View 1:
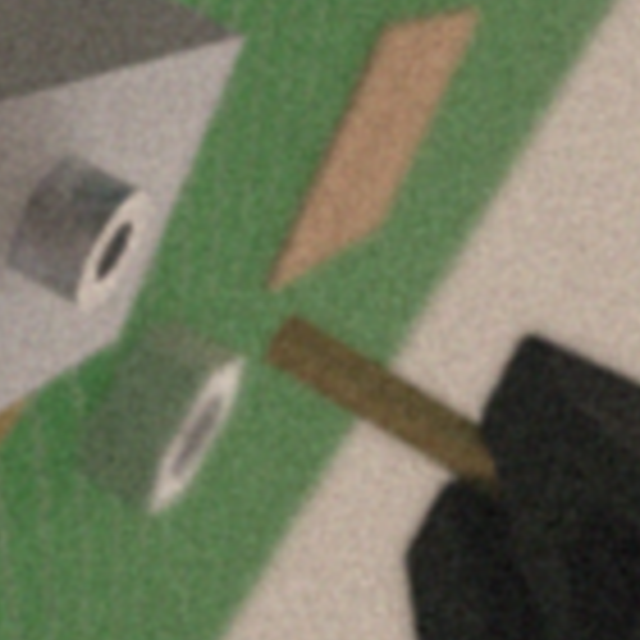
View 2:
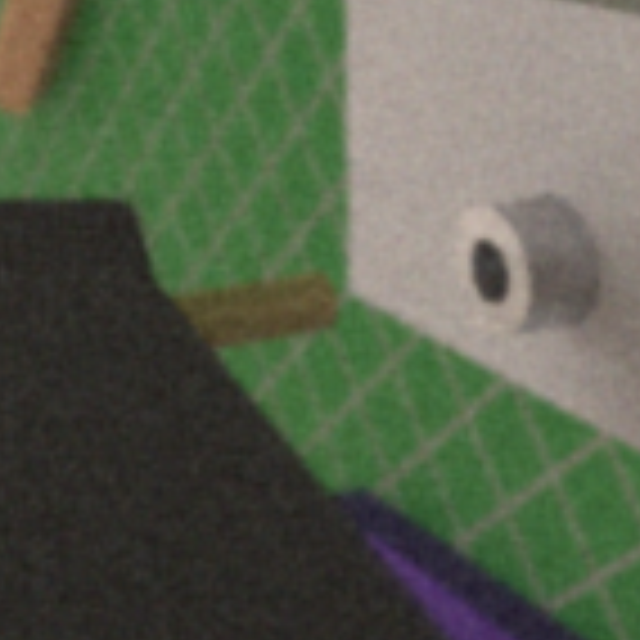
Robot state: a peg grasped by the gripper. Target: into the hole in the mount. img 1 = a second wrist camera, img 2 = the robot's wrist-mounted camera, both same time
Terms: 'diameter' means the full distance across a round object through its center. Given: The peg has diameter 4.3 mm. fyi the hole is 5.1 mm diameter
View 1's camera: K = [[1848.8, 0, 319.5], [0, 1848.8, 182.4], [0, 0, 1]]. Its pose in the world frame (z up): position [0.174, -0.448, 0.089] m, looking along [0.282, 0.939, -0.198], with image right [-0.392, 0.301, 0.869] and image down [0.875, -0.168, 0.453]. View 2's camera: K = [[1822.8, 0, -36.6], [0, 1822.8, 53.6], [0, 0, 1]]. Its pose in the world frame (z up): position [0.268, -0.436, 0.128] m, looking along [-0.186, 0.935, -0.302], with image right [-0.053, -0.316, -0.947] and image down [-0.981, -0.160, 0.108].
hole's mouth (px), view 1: x=114, y=250
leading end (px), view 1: x=279, y=337
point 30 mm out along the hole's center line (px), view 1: x=467, y=442
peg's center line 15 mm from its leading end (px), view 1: x=454, y=441
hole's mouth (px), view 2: x=489, y=271
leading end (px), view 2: x=321, y=301
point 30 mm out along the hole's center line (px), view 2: x=125, y=332
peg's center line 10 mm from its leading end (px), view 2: x=201, y=321
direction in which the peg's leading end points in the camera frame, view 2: [0.93, -0.09, 0.36]
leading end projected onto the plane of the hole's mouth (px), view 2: x=488, y=273
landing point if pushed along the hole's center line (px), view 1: x=116, y=248

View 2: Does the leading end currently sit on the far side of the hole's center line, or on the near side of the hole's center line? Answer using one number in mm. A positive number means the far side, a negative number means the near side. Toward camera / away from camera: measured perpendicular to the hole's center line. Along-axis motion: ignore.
0

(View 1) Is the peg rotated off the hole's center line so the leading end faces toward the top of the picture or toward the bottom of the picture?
up

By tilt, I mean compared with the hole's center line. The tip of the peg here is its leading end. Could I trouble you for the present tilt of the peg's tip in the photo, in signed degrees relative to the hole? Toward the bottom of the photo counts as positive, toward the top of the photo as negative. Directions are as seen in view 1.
-2°
